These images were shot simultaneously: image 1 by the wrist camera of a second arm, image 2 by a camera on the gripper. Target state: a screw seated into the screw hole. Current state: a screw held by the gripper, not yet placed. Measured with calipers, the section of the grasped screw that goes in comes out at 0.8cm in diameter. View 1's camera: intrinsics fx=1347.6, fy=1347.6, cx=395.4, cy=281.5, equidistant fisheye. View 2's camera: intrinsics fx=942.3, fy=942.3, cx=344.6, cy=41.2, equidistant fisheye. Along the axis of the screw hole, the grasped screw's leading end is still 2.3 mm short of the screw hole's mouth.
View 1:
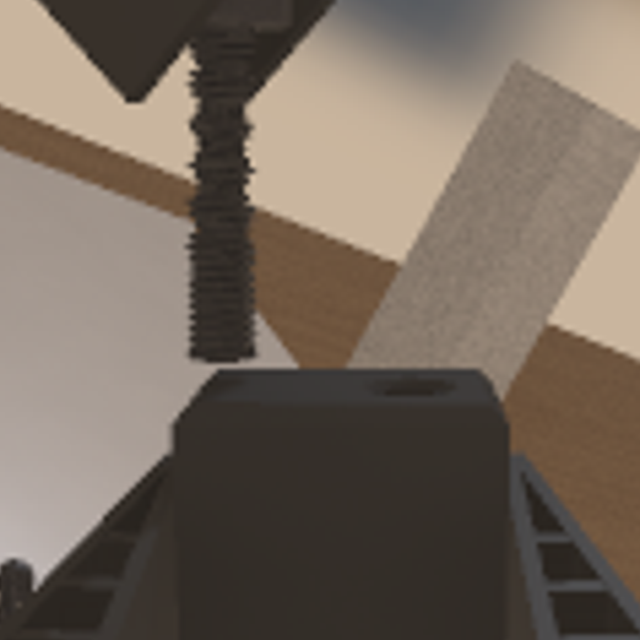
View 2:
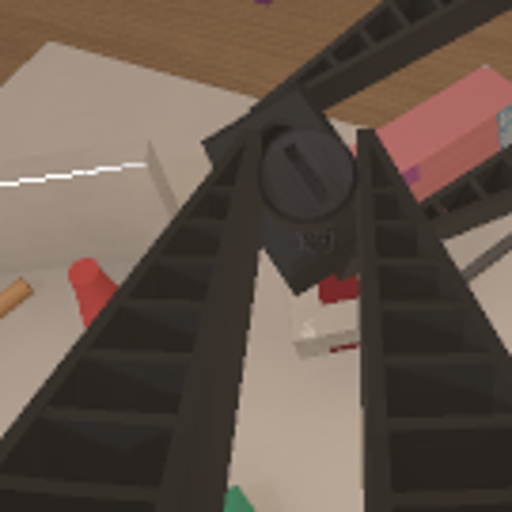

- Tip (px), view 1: (222, 357)
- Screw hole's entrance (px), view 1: (409, 386)
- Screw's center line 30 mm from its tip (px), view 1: (221, 84)
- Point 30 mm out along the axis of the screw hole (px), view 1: (409, 103)
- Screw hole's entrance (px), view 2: (281, 142)
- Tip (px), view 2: (317, 236)
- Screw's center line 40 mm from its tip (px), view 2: (307, 180)
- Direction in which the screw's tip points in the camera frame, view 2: [0.01, 0.41, 0.91]
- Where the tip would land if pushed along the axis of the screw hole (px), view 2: (317, 238)
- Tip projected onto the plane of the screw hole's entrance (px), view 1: (223, 378)

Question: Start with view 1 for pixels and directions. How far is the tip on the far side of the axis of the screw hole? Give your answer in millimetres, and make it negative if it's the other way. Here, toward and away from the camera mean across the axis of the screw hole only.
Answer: 6.0

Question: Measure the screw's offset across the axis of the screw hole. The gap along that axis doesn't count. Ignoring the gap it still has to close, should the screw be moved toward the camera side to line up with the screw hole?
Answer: Yes
